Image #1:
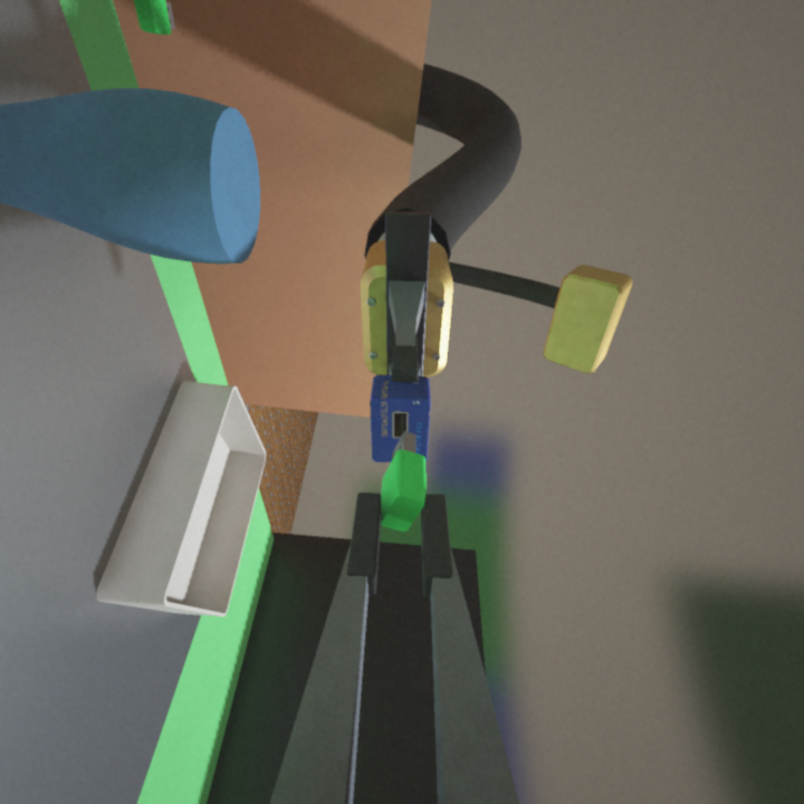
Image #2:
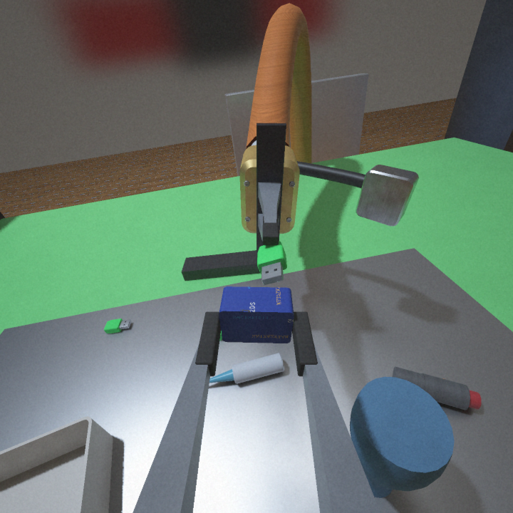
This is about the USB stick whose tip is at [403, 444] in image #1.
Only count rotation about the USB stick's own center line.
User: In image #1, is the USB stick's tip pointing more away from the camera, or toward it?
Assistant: away
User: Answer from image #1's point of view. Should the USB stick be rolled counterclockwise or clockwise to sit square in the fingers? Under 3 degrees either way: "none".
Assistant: counterclockwise
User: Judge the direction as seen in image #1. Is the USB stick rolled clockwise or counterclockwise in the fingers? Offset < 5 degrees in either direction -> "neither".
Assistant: clockwise
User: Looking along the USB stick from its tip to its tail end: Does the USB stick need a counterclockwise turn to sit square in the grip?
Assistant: no
